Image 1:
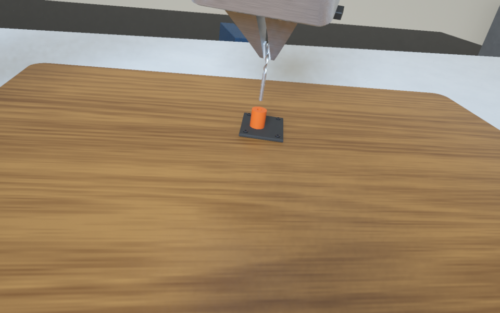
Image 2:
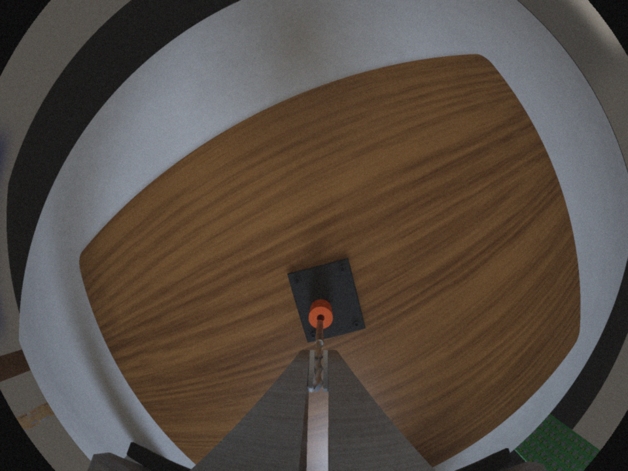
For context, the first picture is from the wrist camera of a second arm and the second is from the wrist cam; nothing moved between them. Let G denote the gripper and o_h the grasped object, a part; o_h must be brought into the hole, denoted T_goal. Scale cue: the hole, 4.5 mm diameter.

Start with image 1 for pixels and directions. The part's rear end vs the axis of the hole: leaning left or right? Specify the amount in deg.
0 deg
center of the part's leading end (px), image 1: (260,100)
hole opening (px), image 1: (259,109)
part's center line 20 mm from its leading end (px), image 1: (263,79)
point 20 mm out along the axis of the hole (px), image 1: (262,88)
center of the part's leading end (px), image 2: (319,322)
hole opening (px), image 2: (320,318)
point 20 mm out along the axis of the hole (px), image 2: (320,331)
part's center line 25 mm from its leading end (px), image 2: (319,342)
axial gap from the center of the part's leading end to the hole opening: 8.5 mm
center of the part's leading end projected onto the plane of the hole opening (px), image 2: (320,317)
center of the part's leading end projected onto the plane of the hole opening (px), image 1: (259,109)
